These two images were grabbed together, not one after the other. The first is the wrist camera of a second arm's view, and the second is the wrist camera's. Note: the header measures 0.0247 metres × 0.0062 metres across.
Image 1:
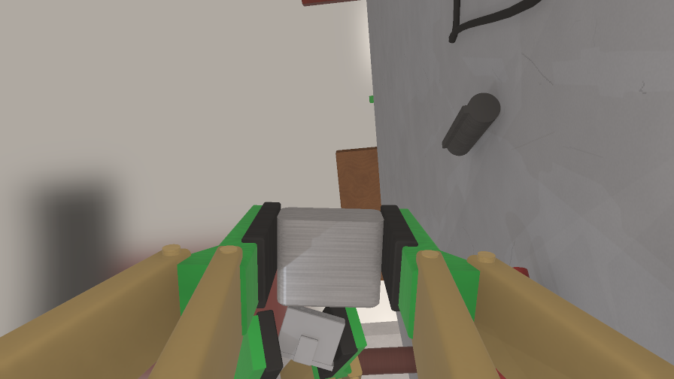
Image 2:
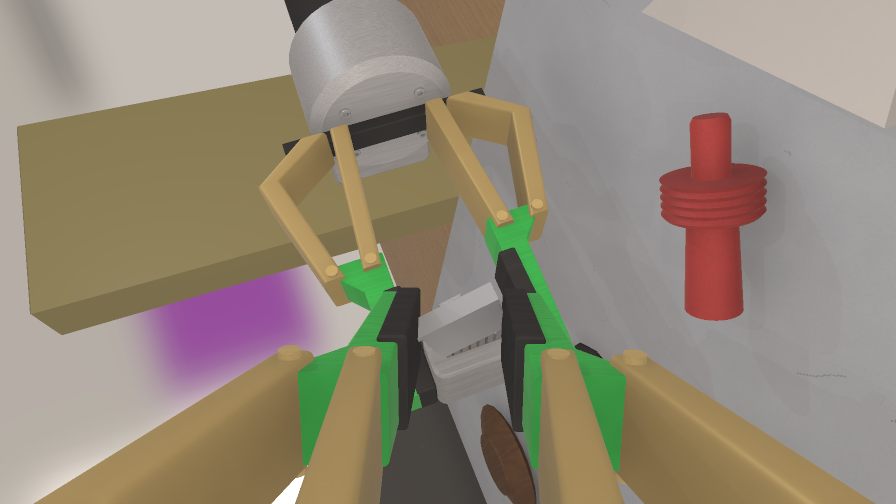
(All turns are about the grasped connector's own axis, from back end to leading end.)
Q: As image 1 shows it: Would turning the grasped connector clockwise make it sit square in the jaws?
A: no
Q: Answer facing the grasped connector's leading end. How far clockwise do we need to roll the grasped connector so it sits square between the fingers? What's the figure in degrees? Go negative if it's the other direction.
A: -21.8
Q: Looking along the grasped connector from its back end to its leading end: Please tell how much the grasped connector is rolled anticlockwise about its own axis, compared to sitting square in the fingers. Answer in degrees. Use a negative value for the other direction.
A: +21.8
